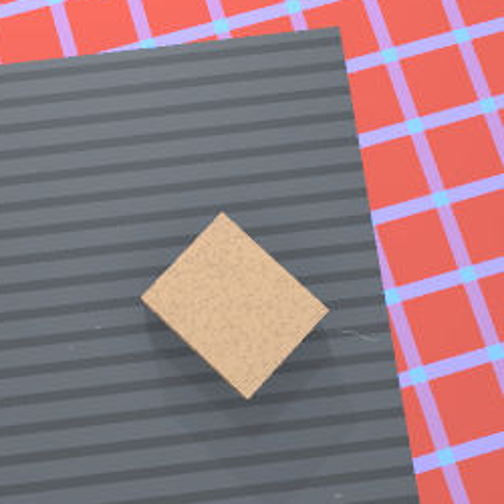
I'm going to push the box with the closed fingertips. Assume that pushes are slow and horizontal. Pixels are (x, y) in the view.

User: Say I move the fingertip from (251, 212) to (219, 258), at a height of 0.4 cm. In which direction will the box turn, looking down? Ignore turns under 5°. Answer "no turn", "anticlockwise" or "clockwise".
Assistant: anticlockwise
